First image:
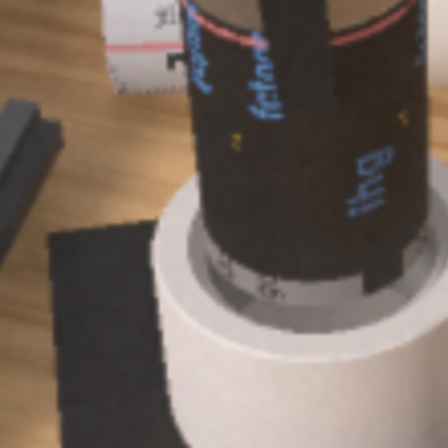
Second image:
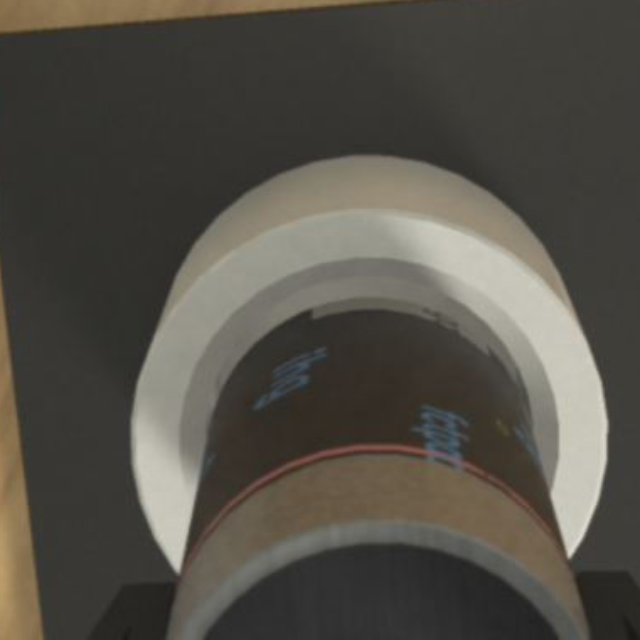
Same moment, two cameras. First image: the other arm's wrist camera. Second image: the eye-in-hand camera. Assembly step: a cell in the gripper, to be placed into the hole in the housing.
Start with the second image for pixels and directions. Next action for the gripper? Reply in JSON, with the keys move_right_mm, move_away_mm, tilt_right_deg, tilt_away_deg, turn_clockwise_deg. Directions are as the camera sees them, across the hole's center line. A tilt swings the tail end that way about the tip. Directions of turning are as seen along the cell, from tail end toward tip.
{"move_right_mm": 0.0, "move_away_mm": -0.3, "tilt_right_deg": 0, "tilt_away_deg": 0, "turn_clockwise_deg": 0}
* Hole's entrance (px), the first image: [321, 237]
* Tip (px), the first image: [317, 227]
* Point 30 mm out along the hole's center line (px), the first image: [308, 32]
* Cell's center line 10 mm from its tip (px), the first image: [313, 162]
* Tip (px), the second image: [369, 453]
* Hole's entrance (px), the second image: [369, 443]
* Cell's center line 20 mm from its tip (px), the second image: [373, 545]
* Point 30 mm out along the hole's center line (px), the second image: [372, 585]
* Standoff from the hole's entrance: 1.6 mm
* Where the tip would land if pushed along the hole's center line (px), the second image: [369, 446]
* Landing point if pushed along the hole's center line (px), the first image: [318, 237]
